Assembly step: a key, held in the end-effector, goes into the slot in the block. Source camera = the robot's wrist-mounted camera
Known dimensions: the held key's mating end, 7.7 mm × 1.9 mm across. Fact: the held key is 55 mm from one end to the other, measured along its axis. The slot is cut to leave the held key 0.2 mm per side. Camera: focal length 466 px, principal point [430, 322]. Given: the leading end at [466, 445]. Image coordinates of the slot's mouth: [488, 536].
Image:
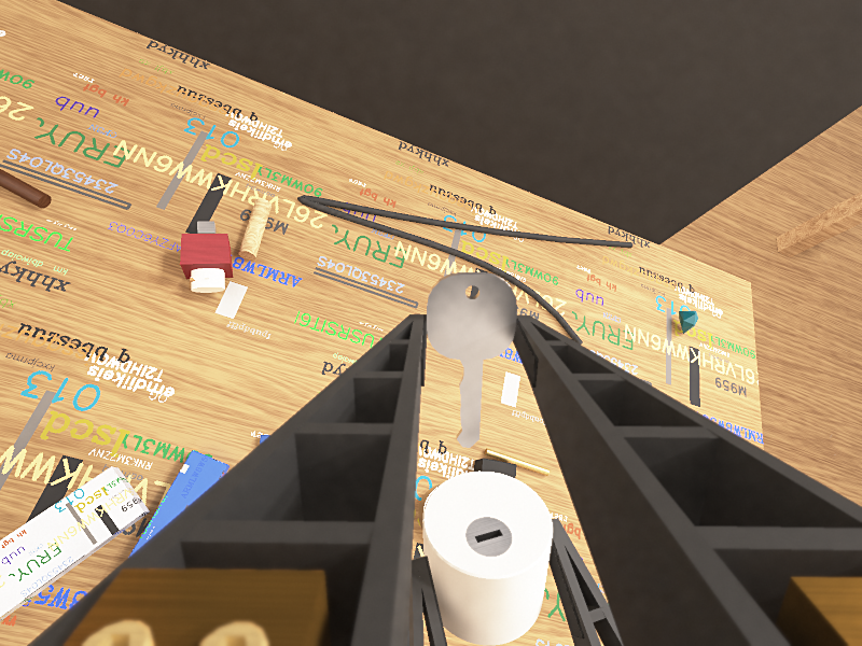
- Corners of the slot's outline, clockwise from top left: [474, 536], [499, 529], [503, 535], [477, 542]
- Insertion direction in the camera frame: [0.02, 0.89, 0.45]
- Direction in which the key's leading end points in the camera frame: [-0.01, 0.95, 0.32]
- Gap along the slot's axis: 17.9 mm
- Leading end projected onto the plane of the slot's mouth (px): [465, 487]
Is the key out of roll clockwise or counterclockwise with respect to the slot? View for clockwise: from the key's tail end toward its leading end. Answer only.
Clockwise
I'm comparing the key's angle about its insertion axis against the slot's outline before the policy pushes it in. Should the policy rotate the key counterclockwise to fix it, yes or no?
Yes.
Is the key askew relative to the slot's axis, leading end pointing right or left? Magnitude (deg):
0 degrees
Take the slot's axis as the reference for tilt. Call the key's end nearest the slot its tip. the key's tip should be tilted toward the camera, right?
no
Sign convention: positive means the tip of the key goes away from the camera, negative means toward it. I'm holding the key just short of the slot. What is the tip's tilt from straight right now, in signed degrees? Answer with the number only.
-8
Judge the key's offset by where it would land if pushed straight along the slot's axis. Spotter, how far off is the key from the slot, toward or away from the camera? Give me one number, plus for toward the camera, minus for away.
-18.0 mm
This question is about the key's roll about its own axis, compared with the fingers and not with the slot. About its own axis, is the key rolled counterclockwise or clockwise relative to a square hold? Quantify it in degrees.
0 degrees
